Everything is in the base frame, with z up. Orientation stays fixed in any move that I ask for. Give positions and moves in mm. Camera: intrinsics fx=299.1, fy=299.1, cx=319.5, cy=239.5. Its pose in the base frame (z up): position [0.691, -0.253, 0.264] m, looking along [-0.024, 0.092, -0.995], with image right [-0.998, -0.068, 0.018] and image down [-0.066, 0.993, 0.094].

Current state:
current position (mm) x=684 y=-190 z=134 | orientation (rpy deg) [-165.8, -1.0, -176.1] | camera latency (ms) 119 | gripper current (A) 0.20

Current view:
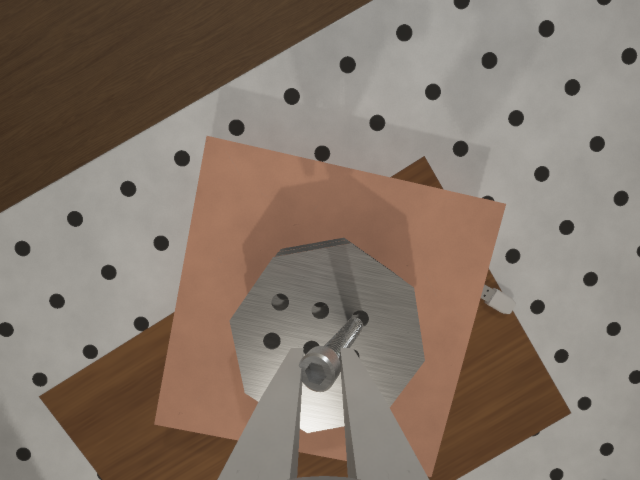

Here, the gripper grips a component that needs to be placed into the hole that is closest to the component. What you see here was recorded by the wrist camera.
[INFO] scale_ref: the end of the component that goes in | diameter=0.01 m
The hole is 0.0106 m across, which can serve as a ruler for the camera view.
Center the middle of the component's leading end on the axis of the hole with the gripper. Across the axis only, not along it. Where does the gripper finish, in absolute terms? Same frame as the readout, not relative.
x=681 y=-193 z=134

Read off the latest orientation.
[-165.8, -1.0, -176.1]
